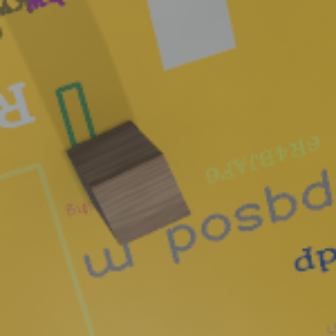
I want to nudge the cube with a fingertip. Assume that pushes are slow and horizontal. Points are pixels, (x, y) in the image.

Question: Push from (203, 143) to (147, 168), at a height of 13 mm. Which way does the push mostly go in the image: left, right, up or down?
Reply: left

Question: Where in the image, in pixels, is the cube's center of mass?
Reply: (125, 181)

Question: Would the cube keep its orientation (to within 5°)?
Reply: Yes
